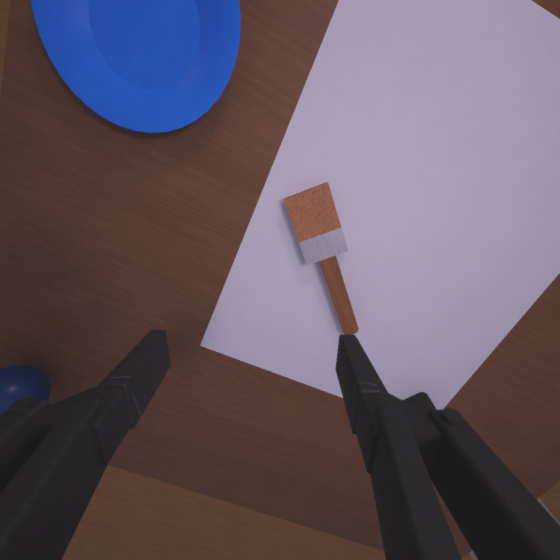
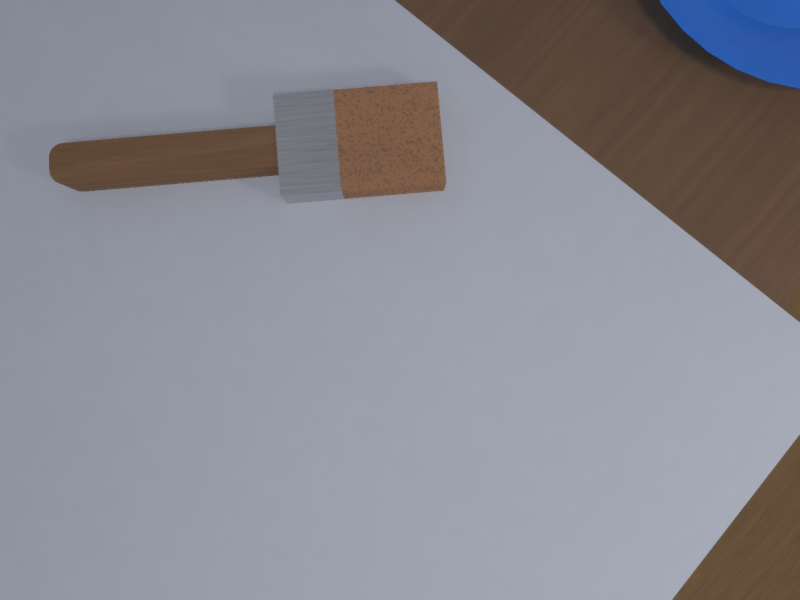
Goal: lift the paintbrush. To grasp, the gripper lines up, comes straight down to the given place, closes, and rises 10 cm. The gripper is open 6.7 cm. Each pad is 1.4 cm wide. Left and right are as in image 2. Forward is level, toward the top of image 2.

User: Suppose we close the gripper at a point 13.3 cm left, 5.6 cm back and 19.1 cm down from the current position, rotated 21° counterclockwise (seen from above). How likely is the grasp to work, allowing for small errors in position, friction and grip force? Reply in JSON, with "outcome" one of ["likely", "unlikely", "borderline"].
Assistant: {"outcome": "borderline"}
